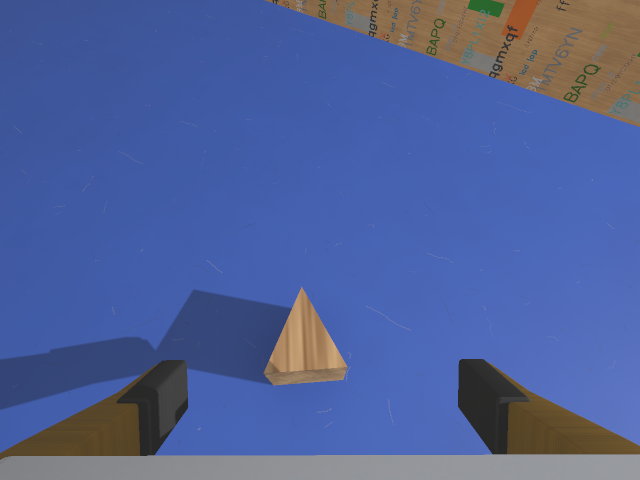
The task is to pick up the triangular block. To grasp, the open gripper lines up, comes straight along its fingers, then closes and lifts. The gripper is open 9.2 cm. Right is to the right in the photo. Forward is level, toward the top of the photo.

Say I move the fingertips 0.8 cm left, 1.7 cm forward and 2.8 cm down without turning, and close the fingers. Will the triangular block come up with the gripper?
No.

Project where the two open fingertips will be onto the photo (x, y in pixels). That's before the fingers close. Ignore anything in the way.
[200, 351] and [408, 350]

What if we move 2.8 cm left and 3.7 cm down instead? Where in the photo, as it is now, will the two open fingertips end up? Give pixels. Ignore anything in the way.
[153, 397] and [364, 396]

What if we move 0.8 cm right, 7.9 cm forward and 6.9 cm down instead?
[262, 268] and [405, 267]
